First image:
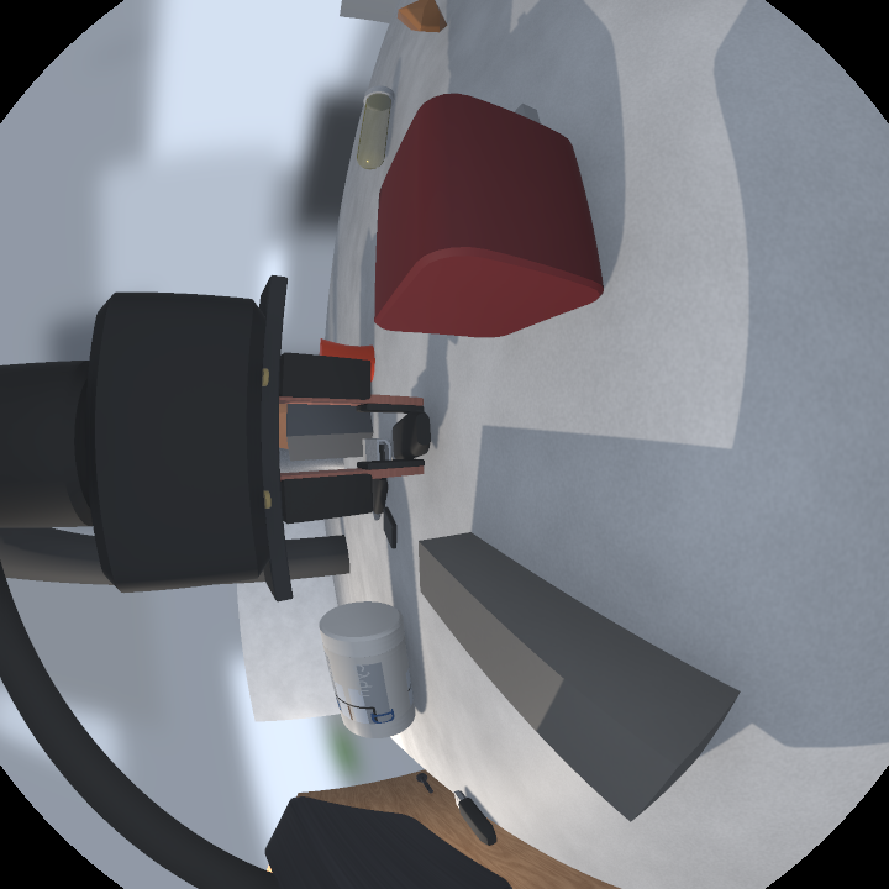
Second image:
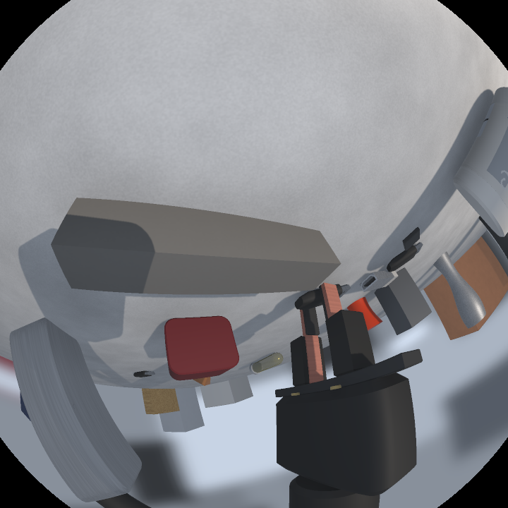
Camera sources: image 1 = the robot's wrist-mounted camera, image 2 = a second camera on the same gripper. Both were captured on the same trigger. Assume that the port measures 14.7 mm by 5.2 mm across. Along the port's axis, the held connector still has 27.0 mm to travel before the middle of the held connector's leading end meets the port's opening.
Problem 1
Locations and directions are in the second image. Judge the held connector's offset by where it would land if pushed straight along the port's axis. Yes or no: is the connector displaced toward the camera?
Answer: No

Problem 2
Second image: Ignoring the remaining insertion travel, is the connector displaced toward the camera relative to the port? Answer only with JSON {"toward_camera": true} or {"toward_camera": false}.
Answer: {"toward_camera": false}
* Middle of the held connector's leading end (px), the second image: [344, 290]
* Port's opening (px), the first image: [384, 455]
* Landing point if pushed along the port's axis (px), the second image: [363, 286]
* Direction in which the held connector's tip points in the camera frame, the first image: [-0.37, 0.14, 0.92]
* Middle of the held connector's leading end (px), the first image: [396, 445]
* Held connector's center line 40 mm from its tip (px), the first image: [423, 429]

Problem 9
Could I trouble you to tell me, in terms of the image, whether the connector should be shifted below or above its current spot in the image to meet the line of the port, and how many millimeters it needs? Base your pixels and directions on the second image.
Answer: Above, 3 mm
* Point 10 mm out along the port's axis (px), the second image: [361, 283]
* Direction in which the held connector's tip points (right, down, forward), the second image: [0.94, -0.10, 0.34]

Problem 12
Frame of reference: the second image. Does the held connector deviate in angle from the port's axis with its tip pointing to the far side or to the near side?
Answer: Near side

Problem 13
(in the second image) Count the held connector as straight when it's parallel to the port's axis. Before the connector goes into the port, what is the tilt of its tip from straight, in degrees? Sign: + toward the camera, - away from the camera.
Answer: +7.8°
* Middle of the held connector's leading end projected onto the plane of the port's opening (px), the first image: [383, 444]
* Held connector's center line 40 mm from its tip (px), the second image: [299, 303]
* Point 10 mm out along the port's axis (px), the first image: [388, 456]
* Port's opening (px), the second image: [368, 282]

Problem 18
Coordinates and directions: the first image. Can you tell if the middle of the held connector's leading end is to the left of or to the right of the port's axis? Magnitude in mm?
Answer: 0 mm
